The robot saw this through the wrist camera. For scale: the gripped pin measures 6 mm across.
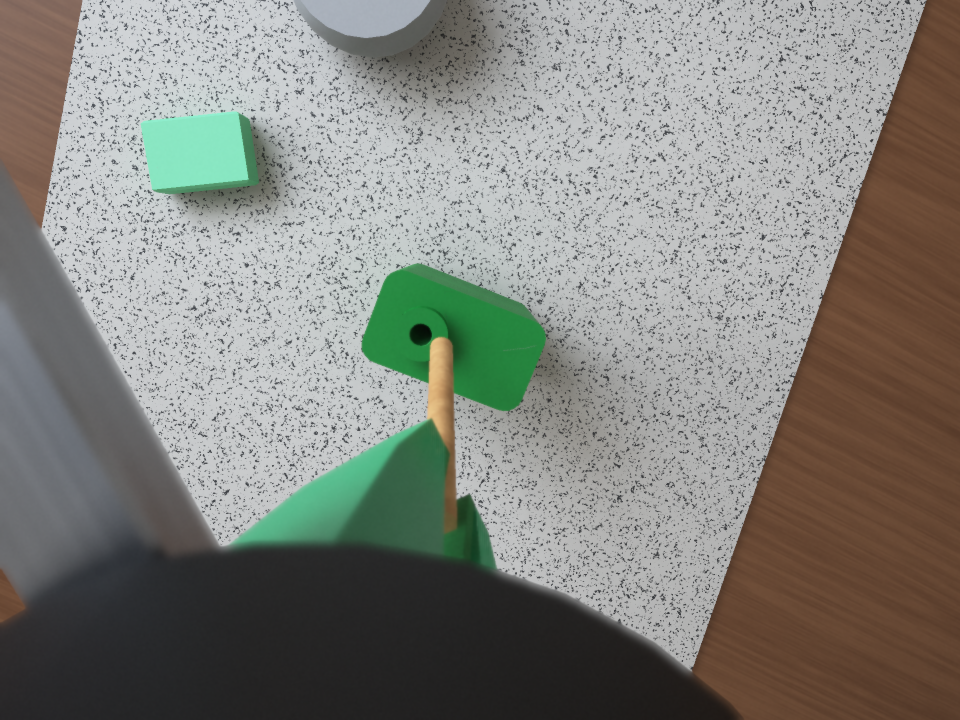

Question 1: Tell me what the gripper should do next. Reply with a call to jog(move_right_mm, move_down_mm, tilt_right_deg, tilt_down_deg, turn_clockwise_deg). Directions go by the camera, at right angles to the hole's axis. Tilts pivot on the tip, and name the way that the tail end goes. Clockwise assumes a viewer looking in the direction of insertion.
jog(-6.1, -2.5, -2, -16, 0)
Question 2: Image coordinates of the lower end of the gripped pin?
(441, 347)
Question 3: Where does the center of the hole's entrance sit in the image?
(420, 334)
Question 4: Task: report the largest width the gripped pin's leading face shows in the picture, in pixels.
22 px
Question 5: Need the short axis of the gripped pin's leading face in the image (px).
20 px
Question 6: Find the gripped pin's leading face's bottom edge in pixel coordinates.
(441, 357)
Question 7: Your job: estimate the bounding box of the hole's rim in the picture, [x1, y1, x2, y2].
[409, 323, 431, 345]
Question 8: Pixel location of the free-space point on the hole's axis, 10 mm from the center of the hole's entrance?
(418, 339)
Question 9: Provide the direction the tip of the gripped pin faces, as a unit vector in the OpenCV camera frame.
[-0.06, -0.42, 0.91]
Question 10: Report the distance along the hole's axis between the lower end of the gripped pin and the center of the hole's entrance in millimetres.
Unclear from nearly end-on: about 1 to 21 mm. A look from the side would help.
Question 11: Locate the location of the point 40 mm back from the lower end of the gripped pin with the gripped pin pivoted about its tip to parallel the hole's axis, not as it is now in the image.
(432, 375)
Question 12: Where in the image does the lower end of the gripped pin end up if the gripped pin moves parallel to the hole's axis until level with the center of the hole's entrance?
(442, 343)
